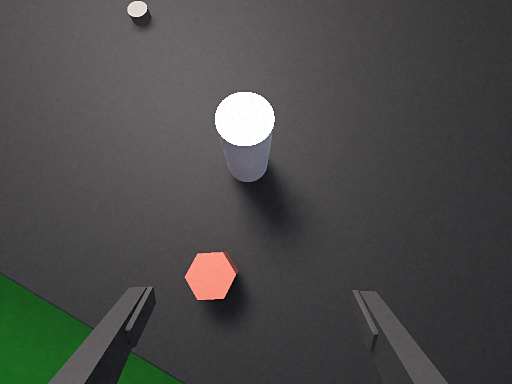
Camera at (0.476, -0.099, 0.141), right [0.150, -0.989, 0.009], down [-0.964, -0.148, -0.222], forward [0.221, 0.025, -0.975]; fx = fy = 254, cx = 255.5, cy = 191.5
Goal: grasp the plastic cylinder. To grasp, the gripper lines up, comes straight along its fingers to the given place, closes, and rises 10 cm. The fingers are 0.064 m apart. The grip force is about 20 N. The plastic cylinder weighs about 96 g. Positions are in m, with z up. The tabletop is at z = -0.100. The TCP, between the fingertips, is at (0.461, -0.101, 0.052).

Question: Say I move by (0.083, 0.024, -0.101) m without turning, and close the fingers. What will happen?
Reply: It slips out as the fingers close.

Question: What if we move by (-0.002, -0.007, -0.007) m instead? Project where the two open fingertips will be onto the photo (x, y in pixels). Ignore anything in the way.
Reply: (180, 299) and (362, 302)
